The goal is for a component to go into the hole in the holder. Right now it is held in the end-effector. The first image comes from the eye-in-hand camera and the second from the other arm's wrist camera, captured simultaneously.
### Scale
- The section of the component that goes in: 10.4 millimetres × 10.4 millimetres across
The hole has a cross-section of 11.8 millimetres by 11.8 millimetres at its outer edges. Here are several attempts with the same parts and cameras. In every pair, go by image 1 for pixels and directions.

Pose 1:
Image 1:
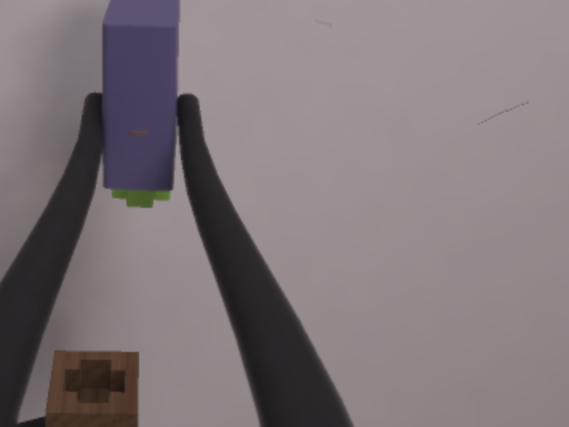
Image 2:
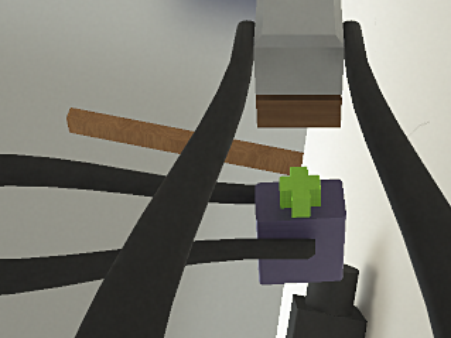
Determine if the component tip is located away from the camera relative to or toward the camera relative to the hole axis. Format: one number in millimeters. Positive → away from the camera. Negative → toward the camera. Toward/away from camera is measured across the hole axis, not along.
0
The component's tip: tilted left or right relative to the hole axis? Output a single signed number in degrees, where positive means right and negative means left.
0
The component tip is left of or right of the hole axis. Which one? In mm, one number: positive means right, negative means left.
9
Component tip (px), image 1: (141, 193)

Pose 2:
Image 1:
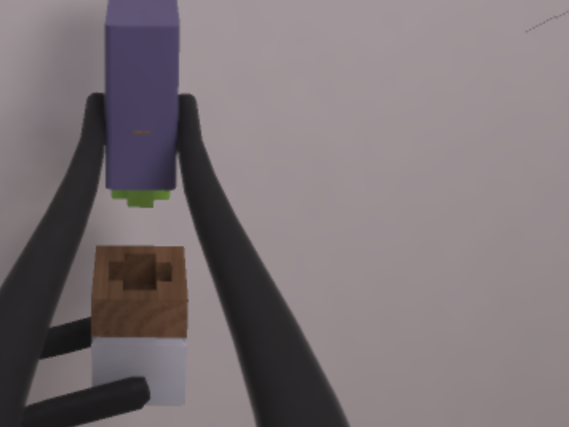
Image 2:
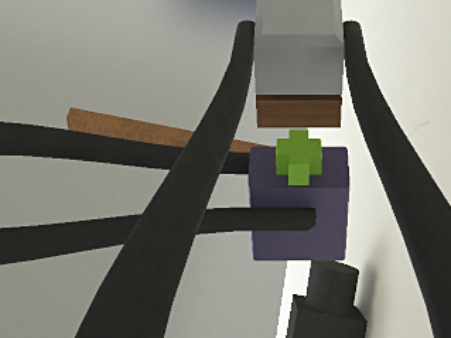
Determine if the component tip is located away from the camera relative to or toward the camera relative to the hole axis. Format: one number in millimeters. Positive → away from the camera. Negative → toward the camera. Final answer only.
0
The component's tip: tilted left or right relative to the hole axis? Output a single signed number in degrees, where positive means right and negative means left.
0
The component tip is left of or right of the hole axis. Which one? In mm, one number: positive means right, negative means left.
0
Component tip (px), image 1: (140, 193)

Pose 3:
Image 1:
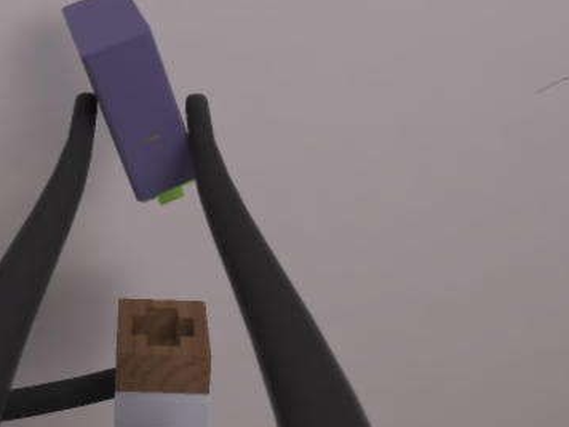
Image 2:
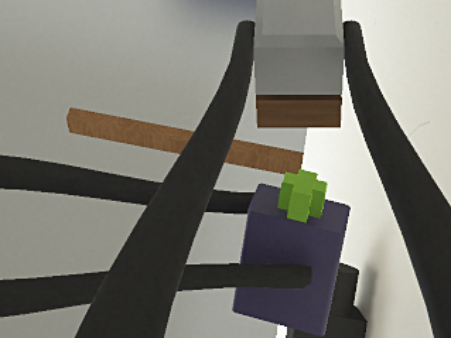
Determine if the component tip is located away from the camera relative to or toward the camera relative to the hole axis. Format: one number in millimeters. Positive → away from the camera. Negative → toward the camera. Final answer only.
1
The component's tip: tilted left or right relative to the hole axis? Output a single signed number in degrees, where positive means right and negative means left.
19
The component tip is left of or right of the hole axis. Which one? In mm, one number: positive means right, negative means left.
-1
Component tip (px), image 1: (166, 186)

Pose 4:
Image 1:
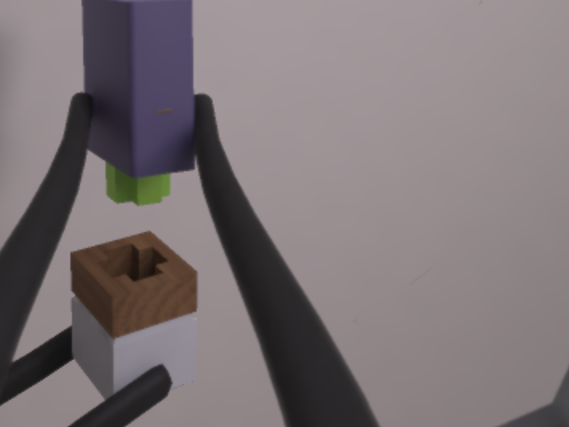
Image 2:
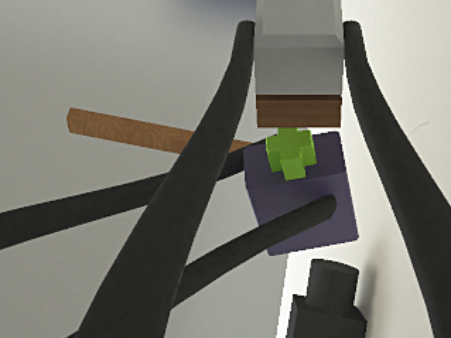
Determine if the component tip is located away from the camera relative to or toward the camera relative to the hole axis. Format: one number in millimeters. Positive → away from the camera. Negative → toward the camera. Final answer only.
-2
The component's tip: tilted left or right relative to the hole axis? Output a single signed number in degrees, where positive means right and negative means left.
1
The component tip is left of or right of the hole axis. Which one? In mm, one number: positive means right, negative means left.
1
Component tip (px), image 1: (138, 196)

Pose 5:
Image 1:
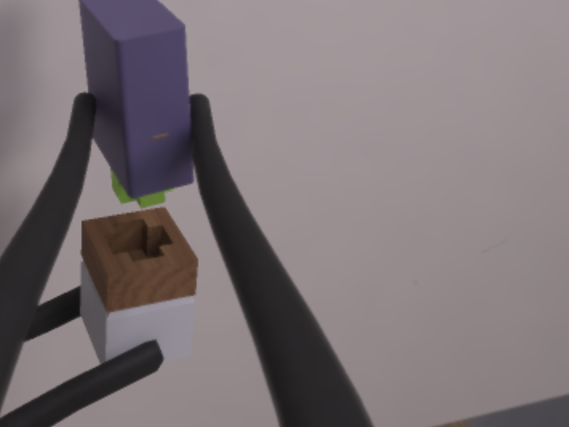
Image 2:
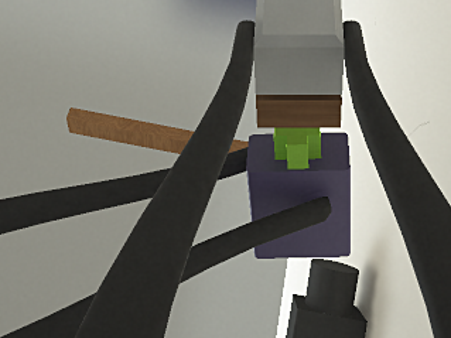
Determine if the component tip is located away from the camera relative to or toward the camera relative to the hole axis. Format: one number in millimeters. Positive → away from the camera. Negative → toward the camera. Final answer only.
0
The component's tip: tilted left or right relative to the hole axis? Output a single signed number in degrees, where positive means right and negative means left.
6
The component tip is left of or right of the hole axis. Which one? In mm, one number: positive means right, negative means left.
1
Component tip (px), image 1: (143, 191)

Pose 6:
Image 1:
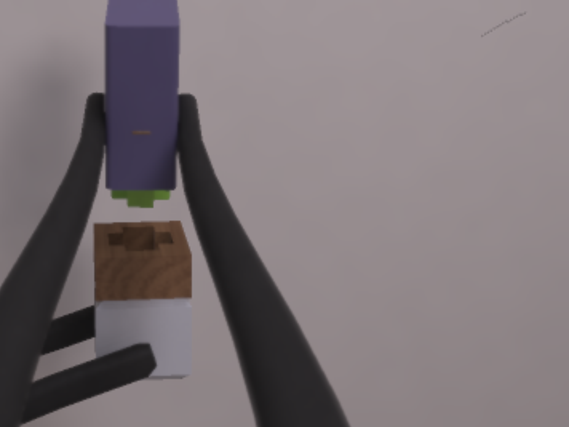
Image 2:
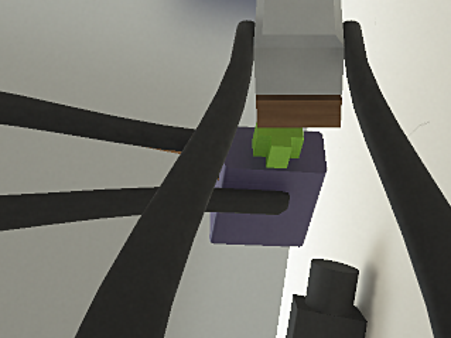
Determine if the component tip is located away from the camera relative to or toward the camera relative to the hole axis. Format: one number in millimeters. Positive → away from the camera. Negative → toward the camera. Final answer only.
-4
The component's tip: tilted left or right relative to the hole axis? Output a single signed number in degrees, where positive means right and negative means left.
-1
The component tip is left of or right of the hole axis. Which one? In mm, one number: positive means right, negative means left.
0
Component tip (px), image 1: (140, 193)
